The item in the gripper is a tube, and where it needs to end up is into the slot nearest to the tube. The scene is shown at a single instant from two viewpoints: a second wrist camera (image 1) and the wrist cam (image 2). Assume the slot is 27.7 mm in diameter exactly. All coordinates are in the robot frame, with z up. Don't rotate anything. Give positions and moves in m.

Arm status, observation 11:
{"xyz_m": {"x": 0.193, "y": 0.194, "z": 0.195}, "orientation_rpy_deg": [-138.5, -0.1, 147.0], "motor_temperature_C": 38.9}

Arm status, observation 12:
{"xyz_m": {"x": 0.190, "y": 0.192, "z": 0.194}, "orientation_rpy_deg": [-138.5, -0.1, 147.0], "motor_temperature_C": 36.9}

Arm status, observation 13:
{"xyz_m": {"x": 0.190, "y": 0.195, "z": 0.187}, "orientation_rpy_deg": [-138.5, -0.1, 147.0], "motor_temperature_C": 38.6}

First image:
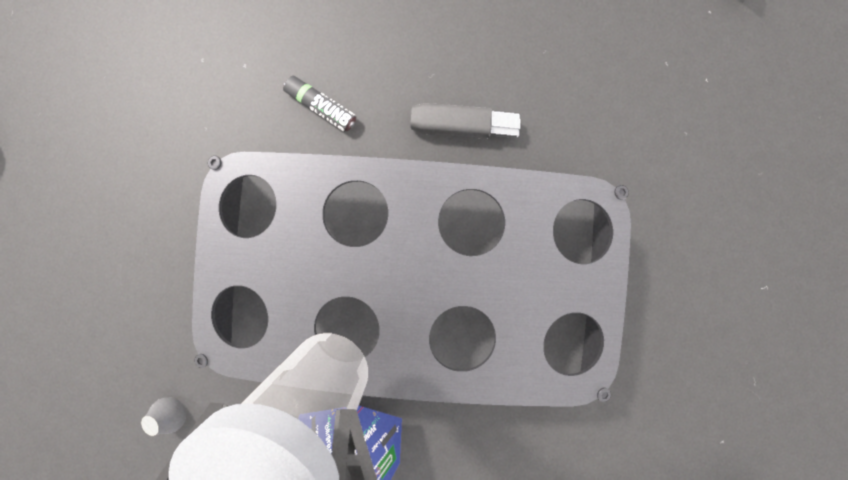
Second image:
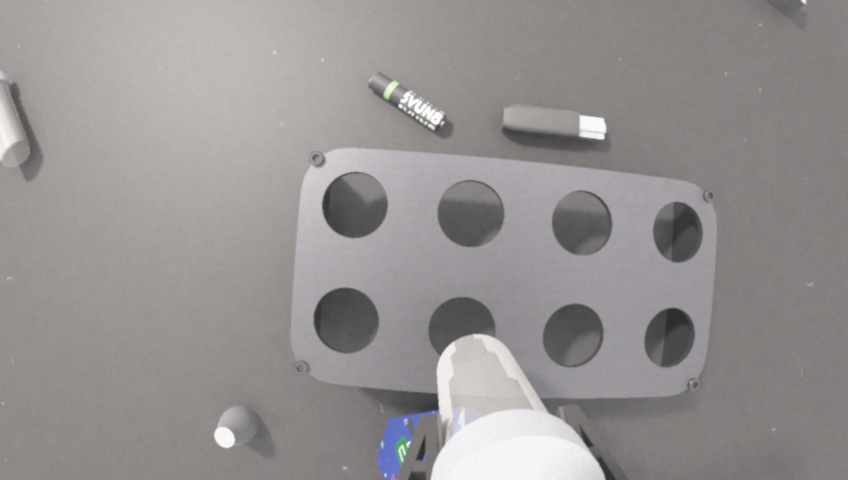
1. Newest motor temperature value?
38.6 C
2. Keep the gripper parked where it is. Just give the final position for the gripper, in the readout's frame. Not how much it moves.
{"x": 0.190, "y": 0.195, "z": 0.187}
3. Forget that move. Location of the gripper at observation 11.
{"x": 0.193, "y": 0.194, "z": 0.195}
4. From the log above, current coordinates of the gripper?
{"x": 0.190, "y": 0.195, "z": 0.187}
